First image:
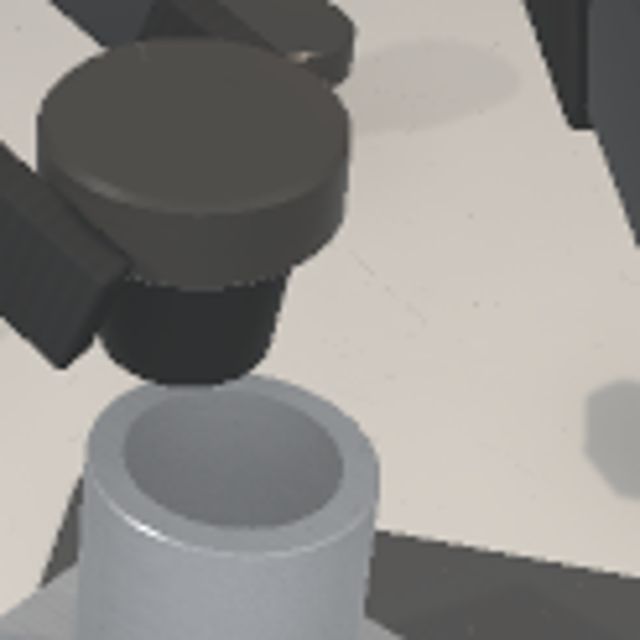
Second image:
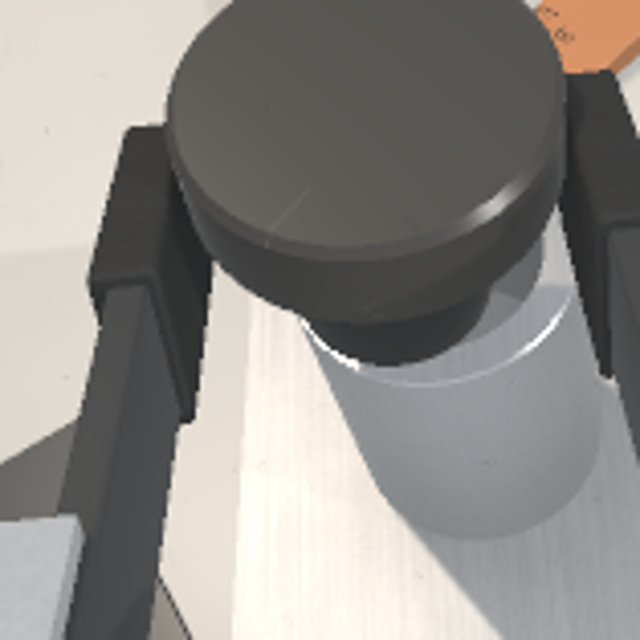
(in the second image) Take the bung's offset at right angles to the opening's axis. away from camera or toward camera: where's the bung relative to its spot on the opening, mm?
toward camera, 11 mm
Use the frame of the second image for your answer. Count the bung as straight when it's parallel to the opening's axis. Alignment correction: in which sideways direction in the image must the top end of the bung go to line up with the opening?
Left
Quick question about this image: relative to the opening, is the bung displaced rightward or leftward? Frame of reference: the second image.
It's displaced leftward.
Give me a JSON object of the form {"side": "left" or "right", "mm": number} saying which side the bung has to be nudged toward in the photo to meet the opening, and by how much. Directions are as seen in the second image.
{"side": "right", "mm": 5}
